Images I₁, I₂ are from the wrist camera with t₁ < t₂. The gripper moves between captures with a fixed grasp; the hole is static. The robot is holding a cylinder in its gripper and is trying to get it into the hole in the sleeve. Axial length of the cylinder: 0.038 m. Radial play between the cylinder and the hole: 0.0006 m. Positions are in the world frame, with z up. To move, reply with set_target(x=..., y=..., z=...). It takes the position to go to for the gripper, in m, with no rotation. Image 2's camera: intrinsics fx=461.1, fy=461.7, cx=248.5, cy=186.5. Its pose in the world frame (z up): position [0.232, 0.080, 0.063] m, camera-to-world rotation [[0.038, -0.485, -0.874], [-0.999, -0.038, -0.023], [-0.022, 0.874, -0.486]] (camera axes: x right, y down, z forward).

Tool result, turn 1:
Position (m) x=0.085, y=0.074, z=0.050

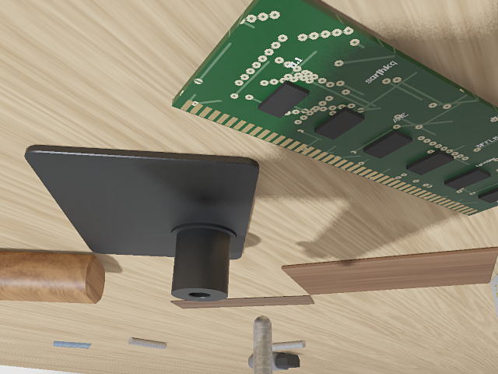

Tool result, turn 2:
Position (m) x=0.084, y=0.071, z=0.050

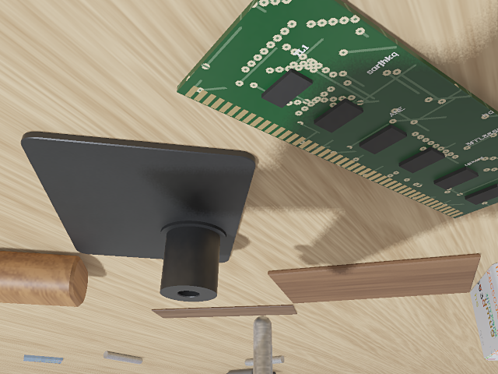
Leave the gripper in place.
set_target(x=0.084, y=0.071, z=0.050)

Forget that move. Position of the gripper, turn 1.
x=0.085, y=0.074, z=0.050
